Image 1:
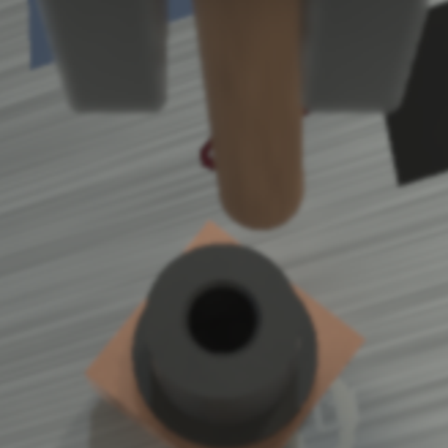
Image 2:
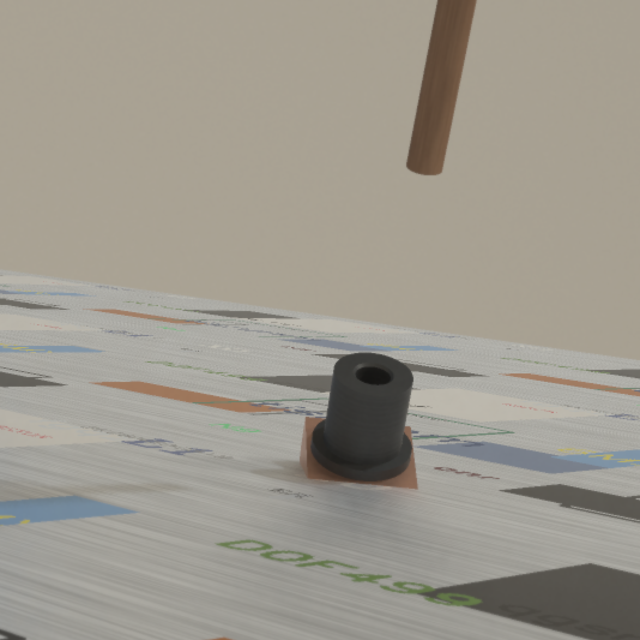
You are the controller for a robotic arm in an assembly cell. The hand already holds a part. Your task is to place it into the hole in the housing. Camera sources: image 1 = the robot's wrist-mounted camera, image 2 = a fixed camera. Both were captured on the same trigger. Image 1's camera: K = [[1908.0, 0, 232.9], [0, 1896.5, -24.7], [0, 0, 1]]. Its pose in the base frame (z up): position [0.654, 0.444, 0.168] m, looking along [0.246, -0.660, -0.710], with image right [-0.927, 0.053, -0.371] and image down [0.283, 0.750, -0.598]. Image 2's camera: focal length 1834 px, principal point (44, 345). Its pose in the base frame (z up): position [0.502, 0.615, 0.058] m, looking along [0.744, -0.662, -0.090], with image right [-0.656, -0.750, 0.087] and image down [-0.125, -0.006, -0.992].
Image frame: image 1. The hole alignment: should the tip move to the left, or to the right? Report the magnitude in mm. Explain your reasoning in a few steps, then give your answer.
Tip at (261, 190), hole at (221, 319)
Gap along the axis ≈ 42.5 mm
Pushed straight in, it lands at (261, 320)
Its miss has a component of 40.1 px to the right
Scale that way ≈ 11.16 px/mm
Offset = 40.1 / 11.16 = 3.6 mm
Answer: Left, 3.6 mm
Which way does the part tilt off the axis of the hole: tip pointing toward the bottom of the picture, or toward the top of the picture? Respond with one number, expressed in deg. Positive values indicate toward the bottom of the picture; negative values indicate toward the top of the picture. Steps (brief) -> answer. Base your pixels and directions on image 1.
Tip at (261, 190)
20 mm back along its center line: (253, 81)
If it were straight, that would be at (260, 97)
The difference has a component of 16.3 px toward the top of the picture
At about 15.84 px/mm, that's 16.3 / 15.84 = 1.0 mm
Its tail end leans asin(1.0 / 20) = 3° that way, so its tip points toward the bottom of the picture
Answer: 3
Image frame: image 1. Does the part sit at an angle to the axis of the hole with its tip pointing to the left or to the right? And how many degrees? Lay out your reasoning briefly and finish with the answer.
Tip at (261, 190)
20 mm back along its center line: (253, 81)
If it were straight, that would be at (260, 97)
The difference has a component of 7.5 px to the left
At about 16.82 px/mm, that's 7.5 / 16.82 = 0.4 mm
Its tail end leans asin(0.4 / 20) = 1° that way, so its tip points to the right
Answer: Right, 1°
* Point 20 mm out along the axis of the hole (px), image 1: (216, 266)
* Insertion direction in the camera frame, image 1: [0.01, 0.38, 0.92]
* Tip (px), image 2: (424, 167)
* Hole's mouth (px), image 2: (373, 373)
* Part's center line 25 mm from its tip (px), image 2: (452, 22)
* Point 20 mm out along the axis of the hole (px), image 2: (389, 276)
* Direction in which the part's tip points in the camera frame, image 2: [-0.08, 0.87, 0.49]
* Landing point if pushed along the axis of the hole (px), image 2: (386, 383)
